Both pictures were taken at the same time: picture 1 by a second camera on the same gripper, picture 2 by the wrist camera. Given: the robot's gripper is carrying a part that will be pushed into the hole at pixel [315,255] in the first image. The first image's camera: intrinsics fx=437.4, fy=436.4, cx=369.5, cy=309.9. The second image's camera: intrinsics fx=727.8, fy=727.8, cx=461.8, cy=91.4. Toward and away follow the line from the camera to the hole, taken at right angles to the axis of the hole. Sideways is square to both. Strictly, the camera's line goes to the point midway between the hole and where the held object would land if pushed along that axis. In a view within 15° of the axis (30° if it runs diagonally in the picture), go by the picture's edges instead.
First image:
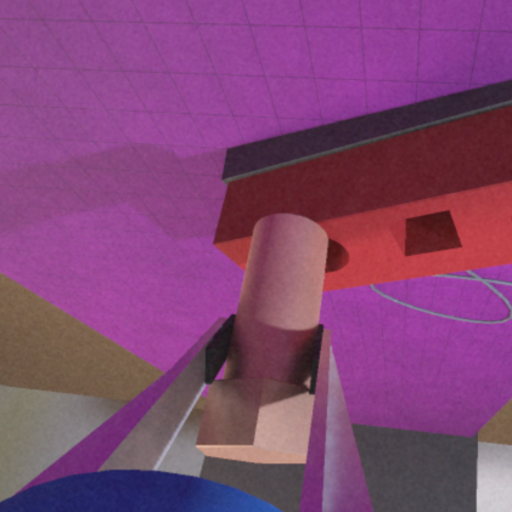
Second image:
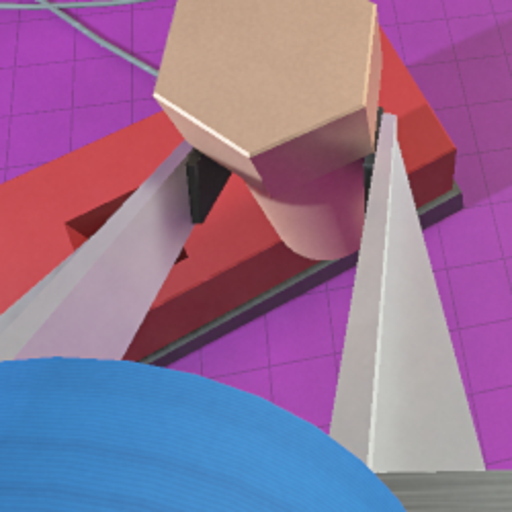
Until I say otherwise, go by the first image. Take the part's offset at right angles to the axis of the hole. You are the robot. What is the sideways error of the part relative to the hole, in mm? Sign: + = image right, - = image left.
-12 mm

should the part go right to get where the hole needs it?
yes

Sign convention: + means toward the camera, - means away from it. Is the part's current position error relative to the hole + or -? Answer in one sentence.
The error is +.

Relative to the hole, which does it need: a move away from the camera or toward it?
away

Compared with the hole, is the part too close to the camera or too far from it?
Too close
